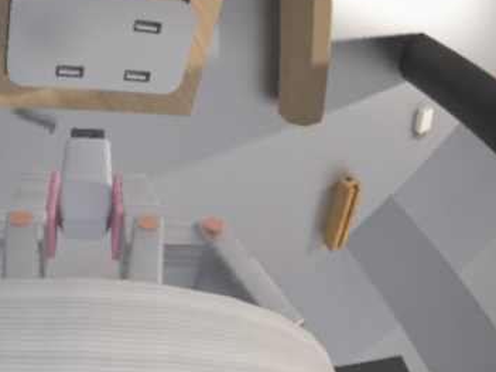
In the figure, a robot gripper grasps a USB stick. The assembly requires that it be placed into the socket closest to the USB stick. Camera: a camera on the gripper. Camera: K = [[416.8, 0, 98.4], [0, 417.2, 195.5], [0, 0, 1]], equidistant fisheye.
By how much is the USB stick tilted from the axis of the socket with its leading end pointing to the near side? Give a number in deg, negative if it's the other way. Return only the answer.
-7
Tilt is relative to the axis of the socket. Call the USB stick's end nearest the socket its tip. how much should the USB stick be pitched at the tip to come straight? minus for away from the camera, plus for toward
+7°
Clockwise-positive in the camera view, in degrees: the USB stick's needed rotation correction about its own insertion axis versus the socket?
6°
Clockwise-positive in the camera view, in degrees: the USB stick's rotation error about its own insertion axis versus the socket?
-6°
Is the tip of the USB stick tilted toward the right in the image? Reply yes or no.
yes
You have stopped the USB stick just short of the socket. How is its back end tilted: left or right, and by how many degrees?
Left, 9°
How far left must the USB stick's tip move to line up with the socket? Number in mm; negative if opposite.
-1.5
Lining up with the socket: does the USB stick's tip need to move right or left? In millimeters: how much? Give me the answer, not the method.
Right, 1.5 mm
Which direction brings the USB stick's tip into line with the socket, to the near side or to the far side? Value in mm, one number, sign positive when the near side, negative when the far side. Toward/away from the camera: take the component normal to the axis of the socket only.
3.6
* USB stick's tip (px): (87, 133)
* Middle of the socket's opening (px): (69, 71)
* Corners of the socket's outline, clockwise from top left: (56, 65), (84, 67), (82, 77), (55, 76)
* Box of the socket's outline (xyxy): [55, 65, 84, 77]
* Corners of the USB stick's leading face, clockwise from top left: (71, 127), (104, 129), (103, 140), (71, 138)
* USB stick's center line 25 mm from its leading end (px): (86, 170)
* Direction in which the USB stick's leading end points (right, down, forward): [-0.01, -0.58, 0.81]
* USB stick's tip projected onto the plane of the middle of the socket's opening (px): (69, 79)
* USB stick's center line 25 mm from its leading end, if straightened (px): (101, 174)
